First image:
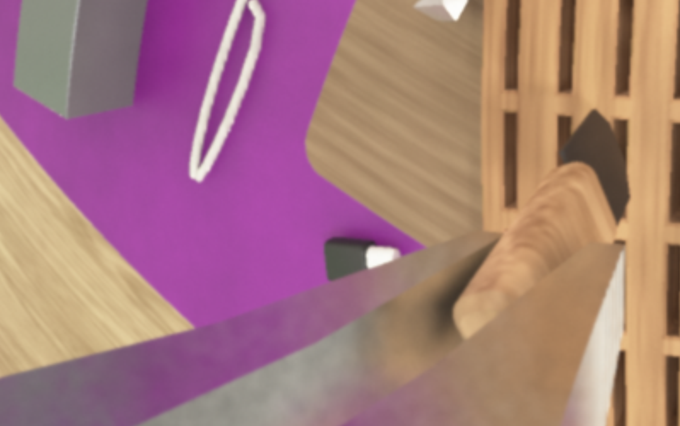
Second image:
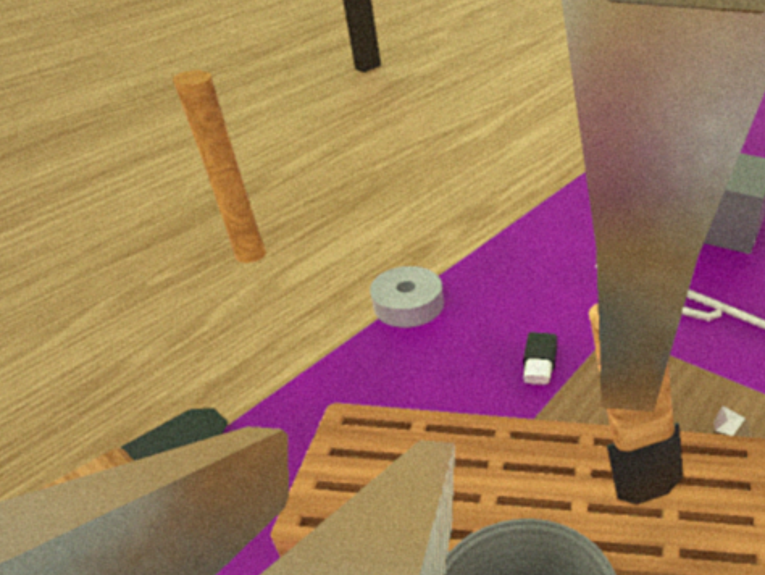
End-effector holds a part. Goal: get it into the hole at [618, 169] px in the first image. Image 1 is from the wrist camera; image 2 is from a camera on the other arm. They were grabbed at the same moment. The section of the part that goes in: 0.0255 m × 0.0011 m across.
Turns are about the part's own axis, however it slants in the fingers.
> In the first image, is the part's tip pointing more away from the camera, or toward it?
Away

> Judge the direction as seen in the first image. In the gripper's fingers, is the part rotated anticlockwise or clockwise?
Anticlockwise
